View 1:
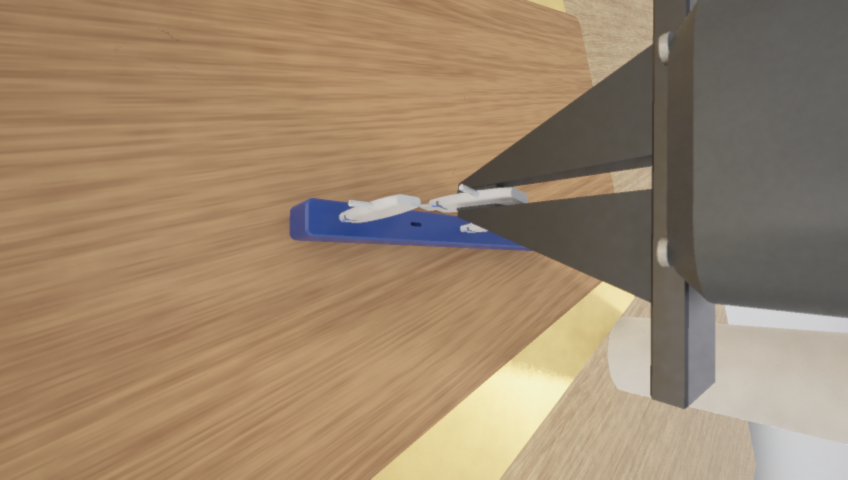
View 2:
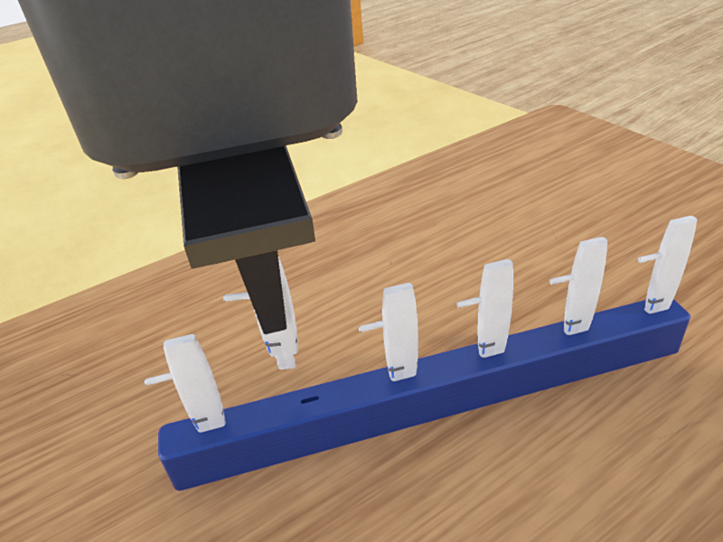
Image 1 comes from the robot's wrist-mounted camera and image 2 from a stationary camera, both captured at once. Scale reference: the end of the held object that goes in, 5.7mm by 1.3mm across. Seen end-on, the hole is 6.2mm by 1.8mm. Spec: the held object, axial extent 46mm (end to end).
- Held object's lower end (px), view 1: (424, 207)
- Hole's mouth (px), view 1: (416, 224)
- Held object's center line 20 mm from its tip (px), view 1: (459, 203)
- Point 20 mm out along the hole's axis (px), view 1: (446, 218)
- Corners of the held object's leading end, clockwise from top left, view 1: (419, 204), (430, 208), (429, 211), (419, 207)
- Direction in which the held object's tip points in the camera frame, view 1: [-0.63, 0.01, 0.78]
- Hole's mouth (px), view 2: (309, 399)
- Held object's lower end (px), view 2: (287, 367)
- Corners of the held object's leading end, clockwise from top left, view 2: (278, 366), (296, 364), (296, 367), (278, 369)
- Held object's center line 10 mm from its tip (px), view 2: (282, 347)
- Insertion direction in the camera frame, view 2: [0.08, 0.78, 0.62]
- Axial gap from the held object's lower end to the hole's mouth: 12.2 mm
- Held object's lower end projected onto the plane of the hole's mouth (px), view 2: (293, 392)
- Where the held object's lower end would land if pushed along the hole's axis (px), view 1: (407, 212)
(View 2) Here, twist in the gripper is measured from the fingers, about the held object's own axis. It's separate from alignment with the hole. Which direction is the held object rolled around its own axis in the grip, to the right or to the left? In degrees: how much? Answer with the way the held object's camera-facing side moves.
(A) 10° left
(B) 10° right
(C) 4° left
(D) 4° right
A
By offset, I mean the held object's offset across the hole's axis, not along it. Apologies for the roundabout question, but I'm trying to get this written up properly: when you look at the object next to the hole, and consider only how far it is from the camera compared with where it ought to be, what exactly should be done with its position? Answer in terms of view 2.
Move it closer to the camera
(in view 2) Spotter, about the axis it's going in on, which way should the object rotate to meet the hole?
Counterclockwise
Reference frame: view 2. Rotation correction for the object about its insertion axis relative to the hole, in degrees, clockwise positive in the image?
-10
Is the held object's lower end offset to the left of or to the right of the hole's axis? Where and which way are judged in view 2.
Left
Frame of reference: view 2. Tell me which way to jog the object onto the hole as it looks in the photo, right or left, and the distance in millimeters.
Right, 4.8 millimeters
